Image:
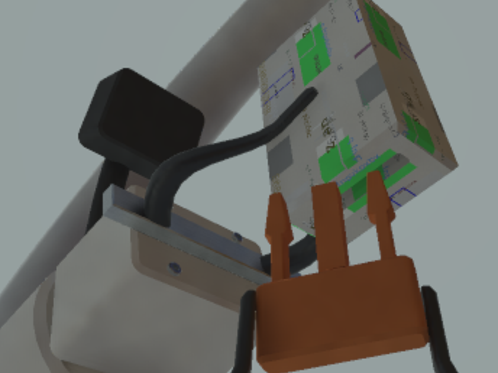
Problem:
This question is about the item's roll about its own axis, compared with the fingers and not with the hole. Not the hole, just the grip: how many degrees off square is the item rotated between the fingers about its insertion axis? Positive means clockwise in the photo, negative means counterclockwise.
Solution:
-13.9°

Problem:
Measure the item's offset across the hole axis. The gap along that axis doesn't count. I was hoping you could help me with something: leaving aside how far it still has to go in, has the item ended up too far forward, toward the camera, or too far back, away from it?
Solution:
forward

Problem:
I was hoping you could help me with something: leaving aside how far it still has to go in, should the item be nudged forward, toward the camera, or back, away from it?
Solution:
back

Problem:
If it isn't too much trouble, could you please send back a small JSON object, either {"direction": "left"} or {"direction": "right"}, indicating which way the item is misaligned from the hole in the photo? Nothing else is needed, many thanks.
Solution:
{"direction": "left"}

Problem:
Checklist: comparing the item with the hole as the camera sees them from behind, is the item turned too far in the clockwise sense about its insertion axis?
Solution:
Yes

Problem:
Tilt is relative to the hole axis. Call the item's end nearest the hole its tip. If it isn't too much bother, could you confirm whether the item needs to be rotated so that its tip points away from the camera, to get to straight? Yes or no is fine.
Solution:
Yes

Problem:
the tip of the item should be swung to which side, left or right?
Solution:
left

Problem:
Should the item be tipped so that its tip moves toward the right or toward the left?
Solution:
Its tip should move toward the left.
